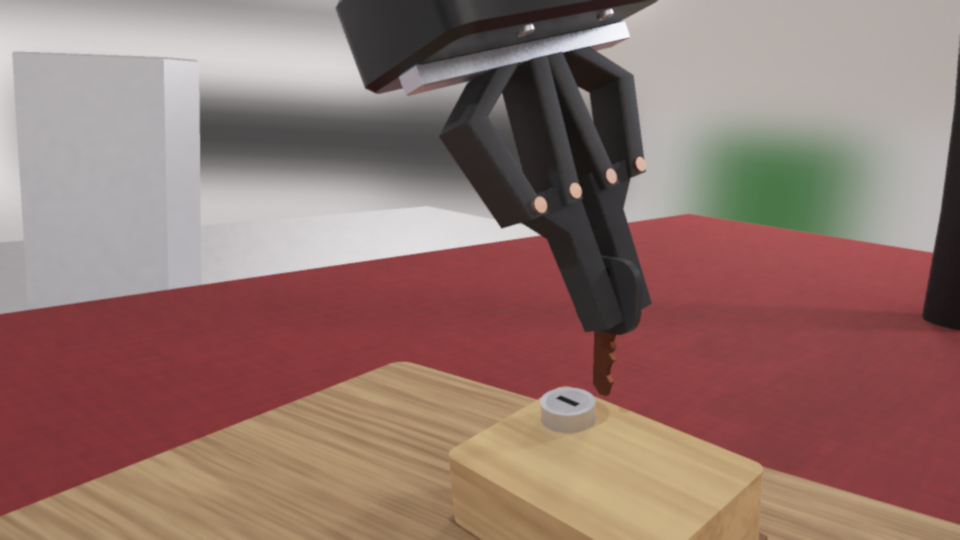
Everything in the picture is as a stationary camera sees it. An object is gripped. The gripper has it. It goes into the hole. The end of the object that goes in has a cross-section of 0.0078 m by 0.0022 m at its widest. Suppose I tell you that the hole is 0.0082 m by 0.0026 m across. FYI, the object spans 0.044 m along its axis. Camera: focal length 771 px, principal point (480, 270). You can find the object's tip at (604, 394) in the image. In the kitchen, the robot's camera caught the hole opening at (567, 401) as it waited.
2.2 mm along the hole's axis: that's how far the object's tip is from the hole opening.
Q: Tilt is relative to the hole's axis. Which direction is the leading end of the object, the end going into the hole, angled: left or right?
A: left
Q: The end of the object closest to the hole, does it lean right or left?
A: It leans left.
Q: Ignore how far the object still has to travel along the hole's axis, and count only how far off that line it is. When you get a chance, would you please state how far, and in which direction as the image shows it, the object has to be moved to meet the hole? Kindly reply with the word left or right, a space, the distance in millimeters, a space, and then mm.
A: left 12 mm
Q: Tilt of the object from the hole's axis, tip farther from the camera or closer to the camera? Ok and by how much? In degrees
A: Closer, 9.9°
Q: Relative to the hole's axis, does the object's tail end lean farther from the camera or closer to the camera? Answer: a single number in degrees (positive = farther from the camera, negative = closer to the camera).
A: 9.9
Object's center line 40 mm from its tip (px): (608, 270)
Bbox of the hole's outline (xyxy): [555, 395, 580, 406]
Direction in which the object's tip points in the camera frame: [0.00, 0.98, 0.18]
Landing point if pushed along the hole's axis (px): (604, 400)
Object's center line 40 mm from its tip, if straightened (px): (602, 276)
